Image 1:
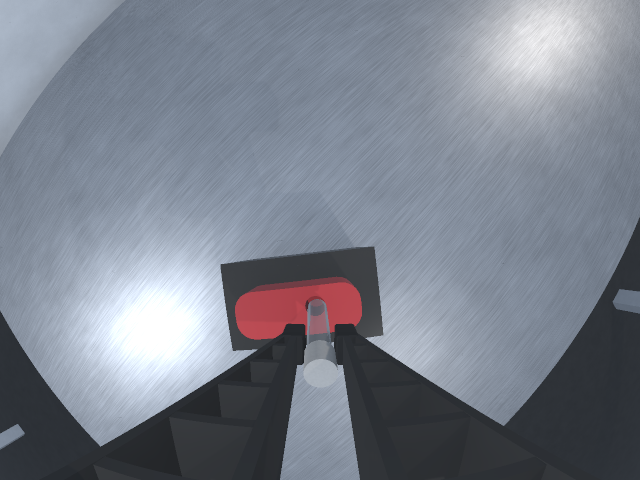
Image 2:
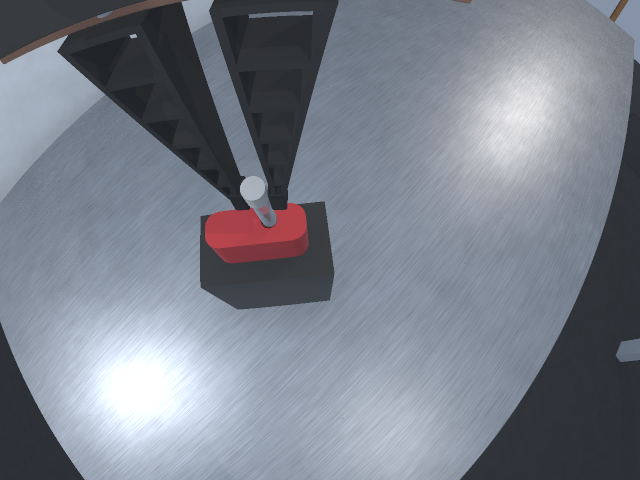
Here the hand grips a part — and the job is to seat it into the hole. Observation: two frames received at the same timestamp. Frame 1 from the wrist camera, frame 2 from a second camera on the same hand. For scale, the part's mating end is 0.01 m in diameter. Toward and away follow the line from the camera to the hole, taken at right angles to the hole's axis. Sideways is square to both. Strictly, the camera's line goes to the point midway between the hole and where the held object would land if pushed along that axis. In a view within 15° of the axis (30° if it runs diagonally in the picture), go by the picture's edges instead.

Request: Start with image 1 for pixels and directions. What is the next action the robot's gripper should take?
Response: Swing the part's tail end 11° toward the top of the picture, pivoting on its tip. Shift the part 1.0 mm to the left. Then guide it straight in.
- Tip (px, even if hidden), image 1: [317, 307]
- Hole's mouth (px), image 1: [315, 306]
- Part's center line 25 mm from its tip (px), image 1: [318, 326]
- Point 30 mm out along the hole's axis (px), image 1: [314, 317]
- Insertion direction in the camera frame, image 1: [0.00, 0.03, 1.00]
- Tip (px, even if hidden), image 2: [269, 219]
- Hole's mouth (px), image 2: [268, 220]
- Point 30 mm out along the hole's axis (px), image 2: [261, 200]
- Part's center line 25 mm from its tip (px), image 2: [264, 210]
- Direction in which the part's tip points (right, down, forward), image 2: [-0.03, 0.16, 0.99]
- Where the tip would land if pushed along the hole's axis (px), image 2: [270, 220]
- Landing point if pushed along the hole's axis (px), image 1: [317, 306]
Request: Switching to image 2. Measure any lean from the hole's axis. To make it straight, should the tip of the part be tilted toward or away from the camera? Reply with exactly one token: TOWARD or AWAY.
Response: TOWARD
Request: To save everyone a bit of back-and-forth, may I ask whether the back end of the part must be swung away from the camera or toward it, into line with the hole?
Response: Away
